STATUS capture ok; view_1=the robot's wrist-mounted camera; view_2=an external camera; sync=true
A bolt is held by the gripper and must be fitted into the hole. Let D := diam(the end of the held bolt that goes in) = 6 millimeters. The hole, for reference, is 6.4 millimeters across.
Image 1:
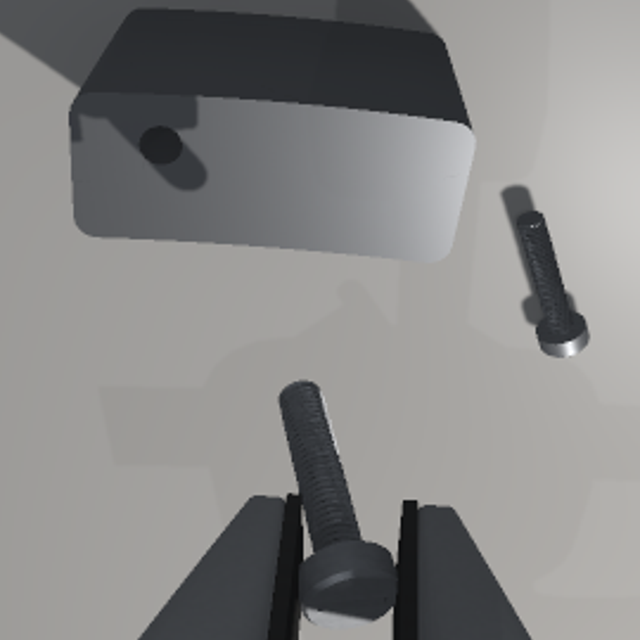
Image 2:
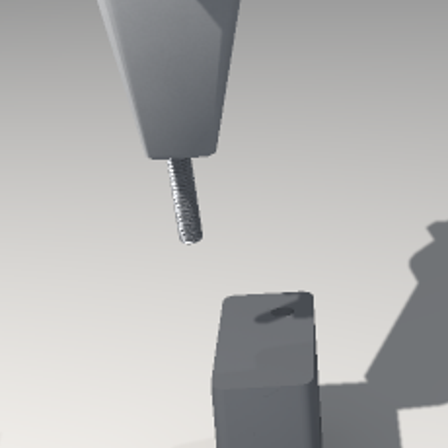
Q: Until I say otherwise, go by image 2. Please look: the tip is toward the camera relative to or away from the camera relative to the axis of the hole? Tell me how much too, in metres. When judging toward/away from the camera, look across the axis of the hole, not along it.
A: toward, 0.0214 m
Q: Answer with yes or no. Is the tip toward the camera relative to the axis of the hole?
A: yes
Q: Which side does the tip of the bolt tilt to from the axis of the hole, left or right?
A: right
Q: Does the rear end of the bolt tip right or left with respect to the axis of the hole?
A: left
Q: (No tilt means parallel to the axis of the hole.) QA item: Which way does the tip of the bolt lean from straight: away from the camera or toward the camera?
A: The tip leans 11.1° away from the camera.
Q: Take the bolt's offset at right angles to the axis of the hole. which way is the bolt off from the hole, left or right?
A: left
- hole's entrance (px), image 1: (160, 145)
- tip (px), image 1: (299, 395)
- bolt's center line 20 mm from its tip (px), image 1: (328, 511)
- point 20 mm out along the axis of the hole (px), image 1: (137, 212)
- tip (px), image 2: (191, 238)
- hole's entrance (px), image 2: (282, 311)
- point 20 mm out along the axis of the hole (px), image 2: (277, 242)
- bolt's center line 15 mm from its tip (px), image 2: (183, 185)
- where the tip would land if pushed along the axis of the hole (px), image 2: (201, 352)
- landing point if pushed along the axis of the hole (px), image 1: (304, 269)
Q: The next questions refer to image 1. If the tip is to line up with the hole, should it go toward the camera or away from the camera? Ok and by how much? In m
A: toward, 0.0179 m
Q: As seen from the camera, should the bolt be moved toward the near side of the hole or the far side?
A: near
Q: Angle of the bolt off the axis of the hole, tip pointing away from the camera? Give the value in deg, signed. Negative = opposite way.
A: -0.8
